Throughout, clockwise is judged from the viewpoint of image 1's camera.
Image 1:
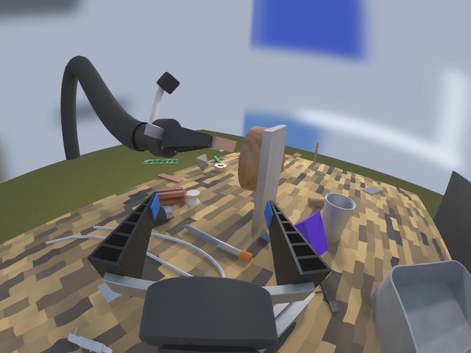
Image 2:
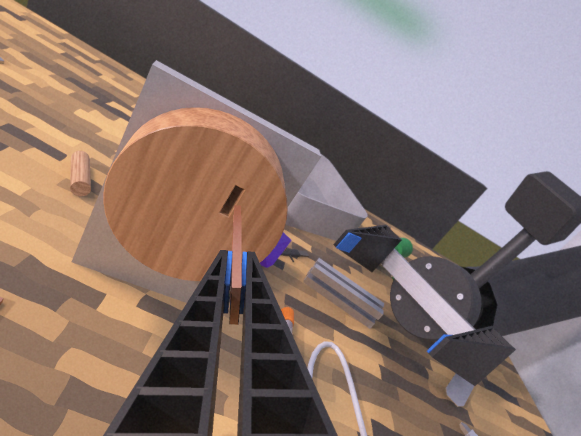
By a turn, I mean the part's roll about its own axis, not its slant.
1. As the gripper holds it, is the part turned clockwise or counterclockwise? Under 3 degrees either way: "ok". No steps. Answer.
ok
